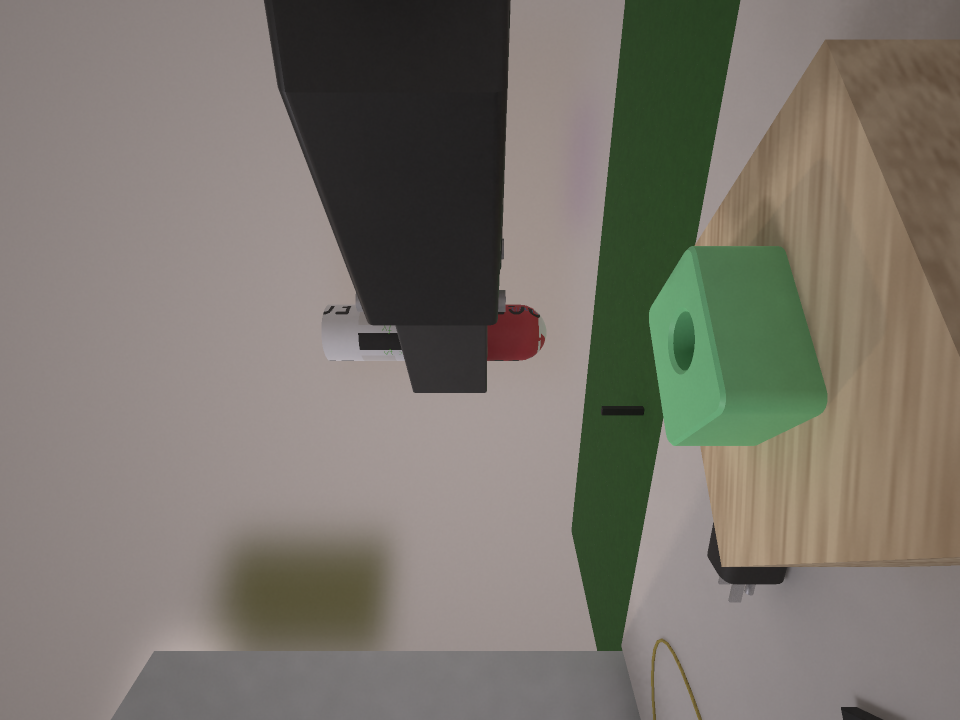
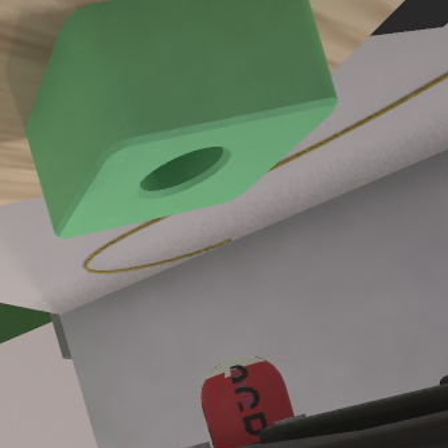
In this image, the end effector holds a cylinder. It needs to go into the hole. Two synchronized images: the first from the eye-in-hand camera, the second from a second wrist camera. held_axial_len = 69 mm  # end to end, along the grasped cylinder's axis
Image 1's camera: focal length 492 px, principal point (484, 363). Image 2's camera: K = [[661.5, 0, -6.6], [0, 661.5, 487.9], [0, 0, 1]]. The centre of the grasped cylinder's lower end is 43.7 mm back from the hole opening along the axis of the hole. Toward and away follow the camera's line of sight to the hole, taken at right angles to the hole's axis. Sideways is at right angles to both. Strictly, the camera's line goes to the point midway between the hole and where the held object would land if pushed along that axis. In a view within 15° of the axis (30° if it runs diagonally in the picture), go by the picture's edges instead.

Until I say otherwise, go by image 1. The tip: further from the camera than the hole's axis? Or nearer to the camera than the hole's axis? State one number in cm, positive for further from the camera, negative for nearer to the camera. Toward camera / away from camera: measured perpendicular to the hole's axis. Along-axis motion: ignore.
-0.1
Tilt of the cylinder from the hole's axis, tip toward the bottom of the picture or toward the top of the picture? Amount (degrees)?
0°
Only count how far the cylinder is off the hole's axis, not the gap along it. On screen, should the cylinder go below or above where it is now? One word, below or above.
below
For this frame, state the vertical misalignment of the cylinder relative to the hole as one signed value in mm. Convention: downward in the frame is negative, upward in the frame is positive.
+3 mm
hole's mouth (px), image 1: (680, 340)
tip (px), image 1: (545, 332)
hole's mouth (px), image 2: (182, 174)
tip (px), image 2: (231, 358)
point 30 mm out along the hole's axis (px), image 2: (218, 300)
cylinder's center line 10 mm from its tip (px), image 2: (244, 400)
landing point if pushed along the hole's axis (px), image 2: (177, 171)
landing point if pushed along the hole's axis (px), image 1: (681, 332)
